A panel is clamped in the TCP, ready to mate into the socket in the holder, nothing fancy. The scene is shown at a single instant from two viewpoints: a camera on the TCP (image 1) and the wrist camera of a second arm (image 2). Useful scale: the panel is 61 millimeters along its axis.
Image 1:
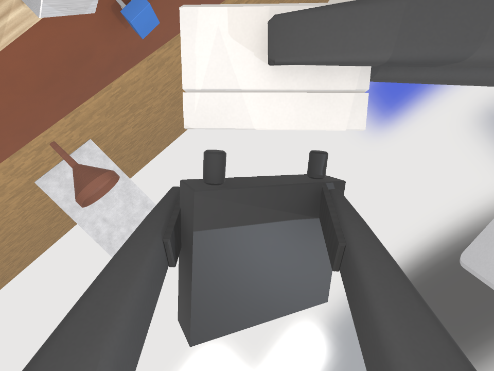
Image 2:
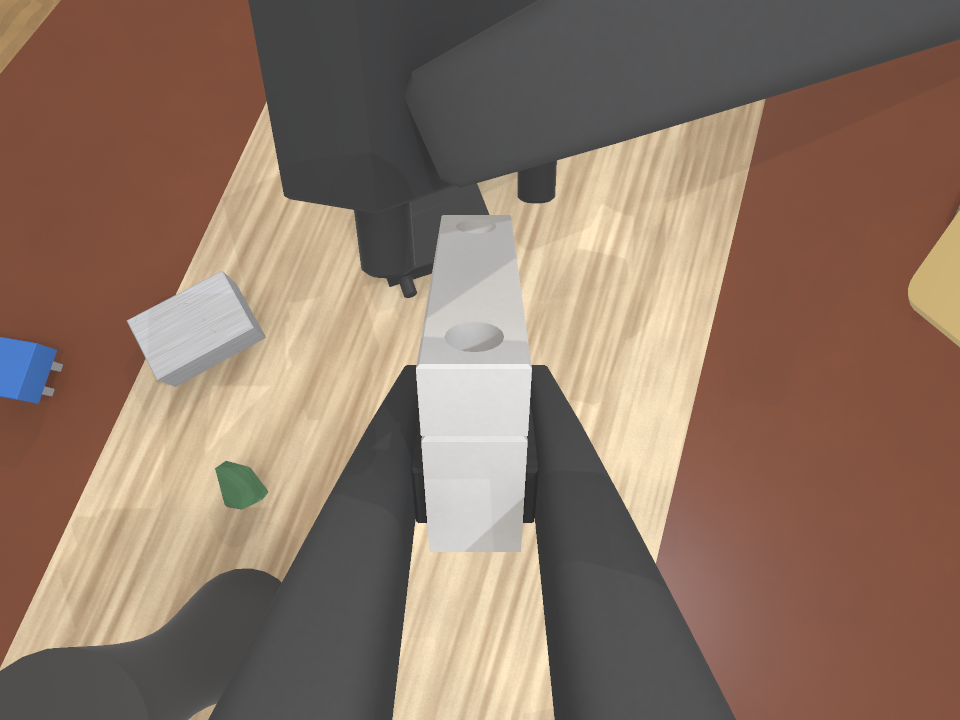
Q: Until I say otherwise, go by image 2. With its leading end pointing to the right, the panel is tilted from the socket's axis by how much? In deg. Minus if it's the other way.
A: 1

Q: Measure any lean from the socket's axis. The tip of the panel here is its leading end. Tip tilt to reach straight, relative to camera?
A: 4° away from the camera.

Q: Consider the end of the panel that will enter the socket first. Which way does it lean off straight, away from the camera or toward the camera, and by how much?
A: Toward the camera, 4°

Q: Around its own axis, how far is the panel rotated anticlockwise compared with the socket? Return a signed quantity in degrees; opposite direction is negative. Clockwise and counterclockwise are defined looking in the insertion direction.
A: -32

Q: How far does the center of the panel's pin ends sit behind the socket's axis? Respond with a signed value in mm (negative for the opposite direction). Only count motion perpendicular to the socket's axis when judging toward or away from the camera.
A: 0

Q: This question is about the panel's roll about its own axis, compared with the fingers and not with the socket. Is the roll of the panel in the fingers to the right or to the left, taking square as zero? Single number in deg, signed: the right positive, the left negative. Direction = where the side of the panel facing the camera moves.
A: -31
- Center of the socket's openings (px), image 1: (272, 129)
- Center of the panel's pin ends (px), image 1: (272, 151)
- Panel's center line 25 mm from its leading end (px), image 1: (266, 221)
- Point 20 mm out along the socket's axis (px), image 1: (271, 188)
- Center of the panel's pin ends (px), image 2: (475, 228)
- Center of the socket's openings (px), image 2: (475, 270)
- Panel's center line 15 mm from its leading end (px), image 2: (472, 123)
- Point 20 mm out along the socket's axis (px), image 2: (474, 140)
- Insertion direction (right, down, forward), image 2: [0.00, 0.84, 0.55]
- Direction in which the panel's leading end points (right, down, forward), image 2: [0.02, 0.87, 0.49]
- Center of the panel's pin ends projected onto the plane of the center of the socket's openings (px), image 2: (475, 271)
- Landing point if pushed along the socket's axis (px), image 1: (272, 129)

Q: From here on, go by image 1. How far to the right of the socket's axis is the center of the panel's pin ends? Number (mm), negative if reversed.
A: 0
